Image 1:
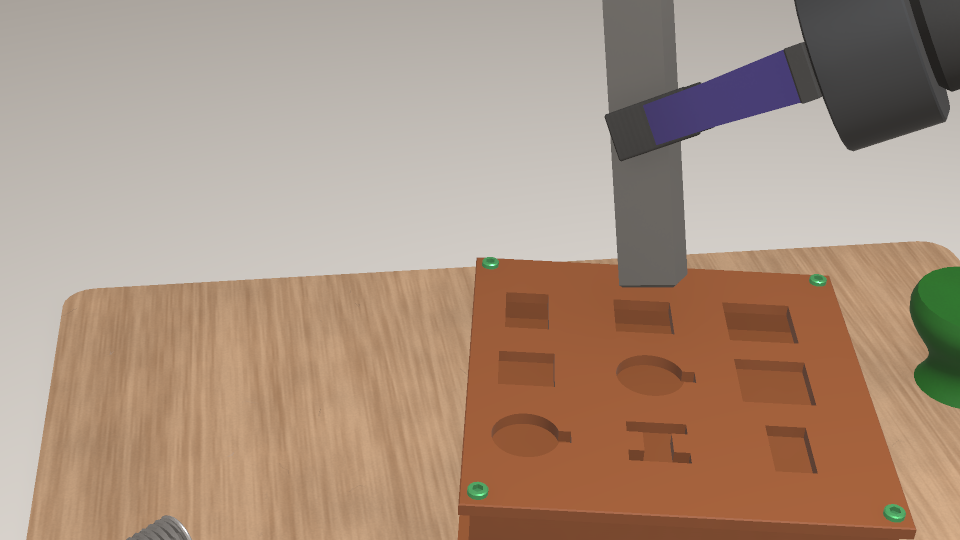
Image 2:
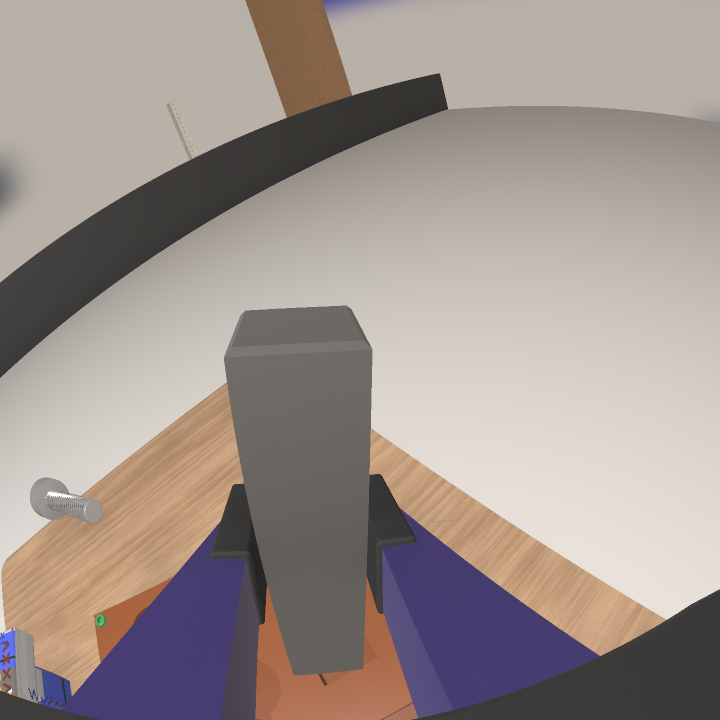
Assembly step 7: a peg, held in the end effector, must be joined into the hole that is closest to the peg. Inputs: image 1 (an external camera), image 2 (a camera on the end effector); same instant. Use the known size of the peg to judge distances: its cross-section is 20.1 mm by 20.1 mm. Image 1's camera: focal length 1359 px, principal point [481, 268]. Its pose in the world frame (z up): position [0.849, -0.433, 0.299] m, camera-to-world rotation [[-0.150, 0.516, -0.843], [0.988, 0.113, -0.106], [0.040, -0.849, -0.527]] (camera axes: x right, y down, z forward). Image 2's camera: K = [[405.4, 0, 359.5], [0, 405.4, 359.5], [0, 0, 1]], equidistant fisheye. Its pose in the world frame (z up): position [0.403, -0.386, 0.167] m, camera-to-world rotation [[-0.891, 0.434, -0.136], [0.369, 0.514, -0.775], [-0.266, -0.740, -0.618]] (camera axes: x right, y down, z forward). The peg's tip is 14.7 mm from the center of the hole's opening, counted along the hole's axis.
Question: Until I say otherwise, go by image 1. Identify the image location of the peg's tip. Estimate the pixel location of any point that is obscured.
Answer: [653, 282]
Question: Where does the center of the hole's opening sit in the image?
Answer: [643, 316]
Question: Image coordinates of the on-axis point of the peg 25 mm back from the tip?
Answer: [650, 212]
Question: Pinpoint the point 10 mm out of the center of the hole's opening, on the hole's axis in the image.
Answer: [646, 293]
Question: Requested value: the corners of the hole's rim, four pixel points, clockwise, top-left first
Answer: [613, 299], [669, 302], [674, 334], [615, 331]
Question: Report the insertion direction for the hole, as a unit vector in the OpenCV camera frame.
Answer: [-0.04, 0.85, 0.53]
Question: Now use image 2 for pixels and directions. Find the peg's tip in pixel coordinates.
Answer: [324, 646]
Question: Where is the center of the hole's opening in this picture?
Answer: [337, 647]
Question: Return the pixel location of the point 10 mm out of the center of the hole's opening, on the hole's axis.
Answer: [327, 642]
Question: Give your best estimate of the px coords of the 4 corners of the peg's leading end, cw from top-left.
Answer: [293, 624], [350, 619], [359, 667], [297, 673]
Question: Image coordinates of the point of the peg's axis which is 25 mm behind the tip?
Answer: [319, 605]
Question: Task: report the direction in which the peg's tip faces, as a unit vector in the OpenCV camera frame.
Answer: [-0.01, 0.92, 0.39]
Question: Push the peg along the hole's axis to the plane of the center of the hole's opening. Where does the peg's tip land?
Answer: [339, 653]
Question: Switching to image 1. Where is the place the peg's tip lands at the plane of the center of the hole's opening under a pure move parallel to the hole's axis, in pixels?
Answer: [649, 316]
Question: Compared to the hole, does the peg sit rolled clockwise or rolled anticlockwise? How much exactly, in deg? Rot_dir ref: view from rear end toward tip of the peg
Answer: 18 deg clockwise
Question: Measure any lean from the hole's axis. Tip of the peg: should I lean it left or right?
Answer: Left.
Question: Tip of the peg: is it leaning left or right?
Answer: Right.
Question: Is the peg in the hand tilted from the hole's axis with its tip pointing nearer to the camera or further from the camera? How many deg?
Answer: 21 deg nearer
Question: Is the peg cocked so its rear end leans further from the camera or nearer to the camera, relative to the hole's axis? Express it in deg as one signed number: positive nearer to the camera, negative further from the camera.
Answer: -21
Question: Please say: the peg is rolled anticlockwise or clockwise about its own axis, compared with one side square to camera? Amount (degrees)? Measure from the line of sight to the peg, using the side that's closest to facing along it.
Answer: 13 deg clockwise
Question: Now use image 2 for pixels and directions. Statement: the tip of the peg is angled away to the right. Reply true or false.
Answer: false
